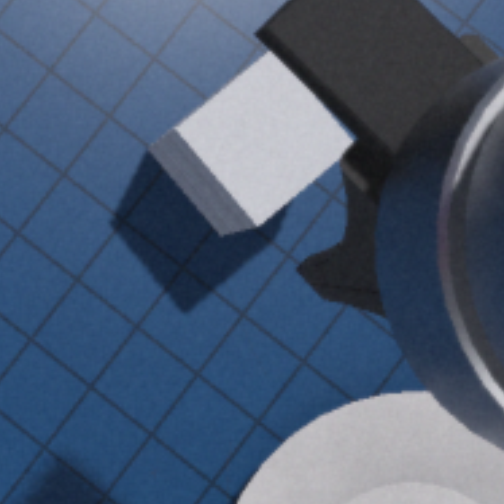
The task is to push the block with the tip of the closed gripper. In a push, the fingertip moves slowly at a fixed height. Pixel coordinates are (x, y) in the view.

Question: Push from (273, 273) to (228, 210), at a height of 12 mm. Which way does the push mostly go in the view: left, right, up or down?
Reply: up

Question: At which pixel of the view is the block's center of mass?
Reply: (245, 146)

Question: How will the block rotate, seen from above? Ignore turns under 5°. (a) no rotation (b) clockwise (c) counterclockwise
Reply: b
